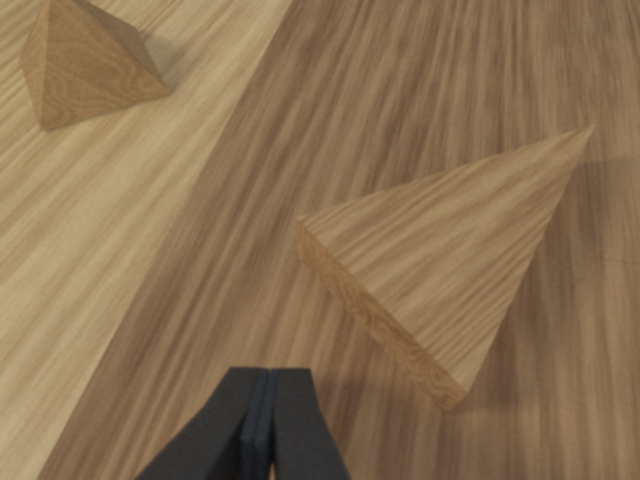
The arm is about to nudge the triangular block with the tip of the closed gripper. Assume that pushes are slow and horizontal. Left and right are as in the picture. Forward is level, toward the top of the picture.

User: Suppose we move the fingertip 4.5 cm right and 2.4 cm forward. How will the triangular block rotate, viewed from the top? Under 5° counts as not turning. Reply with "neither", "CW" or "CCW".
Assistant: CCW
